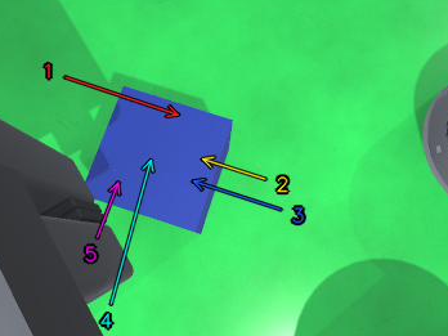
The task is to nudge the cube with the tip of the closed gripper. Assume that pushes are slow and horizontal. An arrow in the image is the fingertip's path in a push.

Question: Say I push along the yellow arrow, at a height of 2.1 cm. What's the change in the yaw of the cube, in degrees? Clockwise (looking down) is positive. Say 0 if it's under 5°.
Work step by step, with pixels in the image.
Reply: The push goes from (265, 179) to (202, 159).
In the image, it goes mostly left.
The center of mass is at (166, 168).
The push's line passes above the center of mass.
Pushing left, above the center of mass, turns it counterclockwise.
Answer: -27
